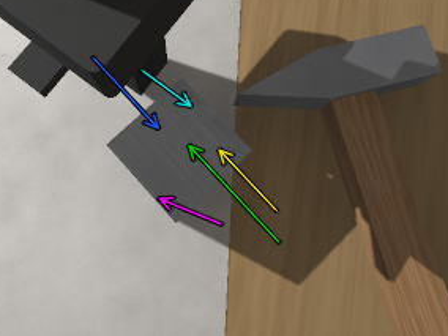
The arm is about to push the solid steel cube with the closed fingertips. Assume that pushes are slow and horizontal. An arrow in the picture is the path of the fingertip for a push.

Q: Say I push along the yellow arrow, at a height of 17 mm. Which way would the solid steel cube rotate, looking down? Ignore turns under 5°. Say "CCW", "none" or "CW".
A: CCW
